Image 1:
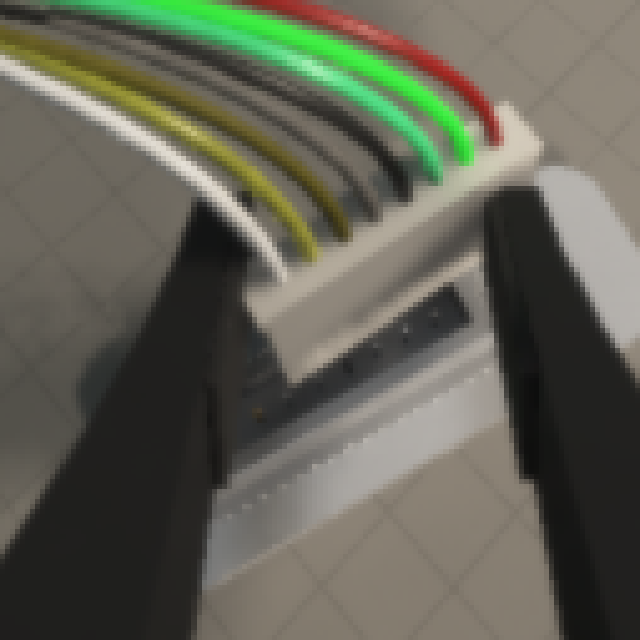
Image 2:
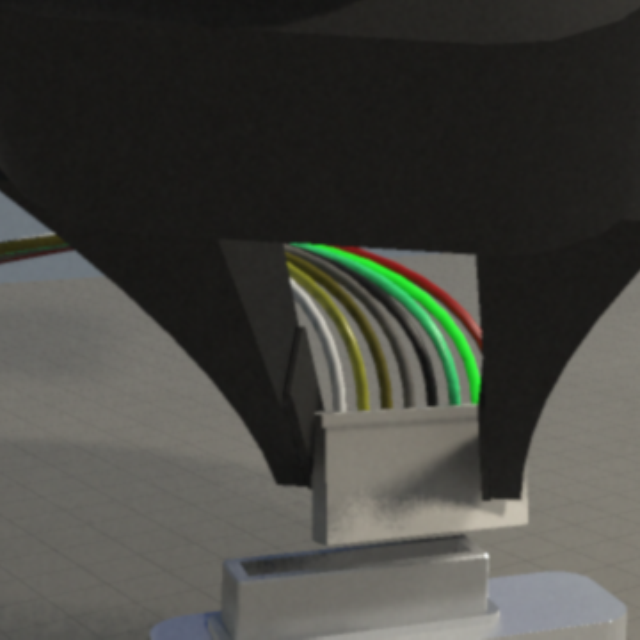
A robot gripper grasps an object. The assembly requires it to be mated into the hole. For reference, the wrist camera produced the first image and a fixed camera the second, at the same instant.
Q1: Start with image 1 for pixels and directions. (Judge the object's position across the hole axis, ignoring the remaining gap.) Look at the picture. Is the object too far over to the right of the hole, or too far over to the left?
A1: right
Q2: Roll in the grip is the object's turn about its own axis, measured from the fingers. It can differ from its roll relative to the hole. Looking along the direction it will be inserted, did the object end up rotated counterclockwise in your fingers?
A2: Yes
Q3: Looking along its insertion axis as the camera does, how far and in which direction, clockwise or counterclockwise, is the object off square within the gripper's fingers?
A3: It's 31° counterclockwise off square in the fingers.
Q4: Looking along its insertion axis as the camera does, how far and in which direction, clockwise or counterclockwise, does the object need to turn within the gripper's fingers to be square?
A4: It needs to turn 31° clockwise in the fingers.
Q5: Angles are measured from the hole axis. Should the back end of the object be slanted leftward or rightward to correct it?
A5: It should be slanted rightward.
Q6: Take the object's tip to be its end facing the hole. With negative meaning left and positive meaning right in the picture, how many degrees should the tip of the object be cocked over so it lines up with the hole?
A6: -4°
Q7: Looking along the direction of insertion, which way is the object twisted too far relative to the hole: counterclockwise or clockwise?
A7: counterclockwise
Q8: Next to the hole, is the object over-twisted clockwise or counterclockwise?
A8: counterclockwise
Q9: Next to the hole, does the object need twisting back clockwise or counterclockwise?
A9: clockwise
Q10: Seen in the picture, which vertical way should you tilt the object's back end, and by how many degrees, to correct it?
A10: Down, 9°
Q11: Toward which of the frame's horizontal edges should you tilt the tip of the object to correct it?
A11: Toward the top edge
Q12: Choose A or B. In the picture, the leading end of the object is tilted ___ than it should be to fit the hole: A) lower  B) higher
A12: A
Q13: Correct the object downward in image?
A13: Yes
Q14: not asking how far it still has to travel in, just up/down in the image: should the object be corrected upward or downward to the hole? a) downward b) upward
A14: a
